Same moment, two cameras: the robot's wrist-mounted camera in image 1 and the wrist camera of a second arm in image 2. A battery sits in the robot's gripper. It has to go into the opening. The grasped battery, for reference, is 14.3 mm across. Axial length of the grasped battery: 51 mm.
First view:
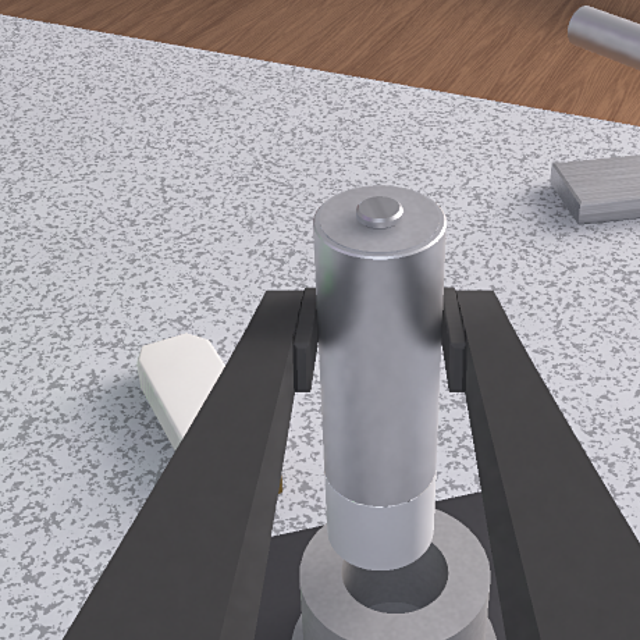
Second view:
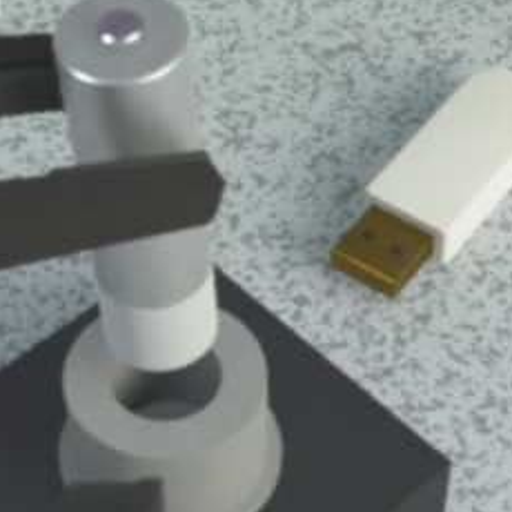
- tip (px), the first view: (380, 529)
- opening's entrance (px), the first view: (394, 570)
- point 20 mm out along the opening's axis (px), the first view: (396, 464)
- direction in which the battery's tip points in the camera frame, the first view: [0.00, 0.80, 0.60]
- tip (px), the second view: (161, 327)
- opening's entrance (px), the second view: (165, 375)
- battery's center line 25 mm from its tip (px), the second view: (143, 194)
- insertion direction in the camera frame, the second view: [-0.05, 0.56, 0.83]
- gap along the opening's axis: 0.73 cm
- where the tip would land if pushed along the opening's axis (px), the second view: (163, 362)
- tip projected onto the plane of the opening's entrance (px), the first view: (380, 566)

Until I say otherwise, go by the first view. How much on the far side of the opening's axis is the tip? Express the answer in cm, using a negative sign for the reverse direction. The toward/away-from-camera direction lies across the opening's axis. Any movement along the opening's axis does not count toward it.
0.07

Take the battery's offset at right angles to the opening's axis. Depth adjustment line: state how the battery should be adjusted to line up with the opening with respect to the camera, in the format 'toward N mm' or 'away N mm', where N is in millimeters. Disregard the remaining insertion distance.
toward 0.7 mm

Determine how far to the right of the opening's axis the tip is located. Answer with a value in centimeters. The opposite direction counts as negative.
-0.20

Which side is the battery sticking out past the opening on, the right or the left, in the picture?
left

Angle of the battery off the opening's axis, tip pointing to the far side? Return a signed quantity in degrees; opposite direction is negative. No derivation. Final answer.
2

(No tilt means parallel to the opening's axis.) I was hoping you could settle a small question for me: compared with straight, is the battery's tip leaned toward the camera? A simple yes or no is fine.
No

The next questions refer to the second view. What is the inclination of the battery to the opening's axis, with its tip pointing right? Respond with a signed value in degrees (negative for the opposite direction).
2

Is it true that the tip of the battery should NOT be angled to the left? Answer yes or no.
no
